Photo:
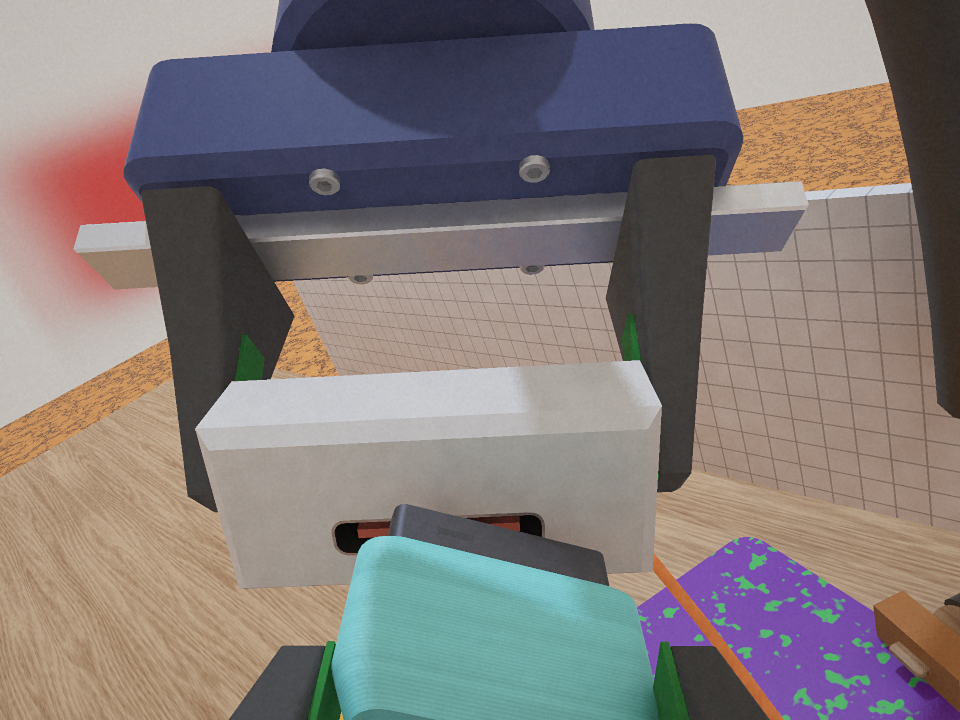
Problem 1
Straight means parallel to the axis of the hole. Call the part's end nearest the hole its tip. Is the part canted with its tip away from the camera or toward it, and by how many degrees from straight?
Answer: Tip toward the camera, 4°
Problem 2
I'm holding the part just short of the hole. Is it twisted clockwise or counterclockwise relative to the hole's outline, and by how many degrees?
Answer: Clockwise, 21 degrees.
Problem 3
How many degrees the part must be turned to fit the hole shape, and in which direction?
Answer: 21° counterclockwise
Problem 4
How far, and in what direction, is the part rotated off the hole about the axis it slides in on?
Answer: 21 degrees clockwise
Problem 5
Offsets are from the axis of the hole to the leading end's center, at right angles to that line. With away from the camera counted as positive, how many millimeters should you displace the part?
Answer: 3.3 mm
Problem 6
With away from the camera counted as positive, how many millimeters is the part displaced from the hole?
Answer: -3.3 mm
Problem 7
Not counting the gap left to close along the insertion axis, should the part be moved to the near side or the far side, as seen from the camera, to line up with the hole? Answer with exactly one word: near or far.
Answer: far
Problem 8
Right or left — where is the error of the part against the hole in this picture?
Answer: Right
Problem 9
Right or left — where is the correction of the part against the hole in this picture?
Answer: Left
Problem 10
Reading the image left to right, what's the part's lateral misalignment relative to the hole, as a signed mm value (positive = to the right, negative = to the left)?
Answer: +8.1 mm
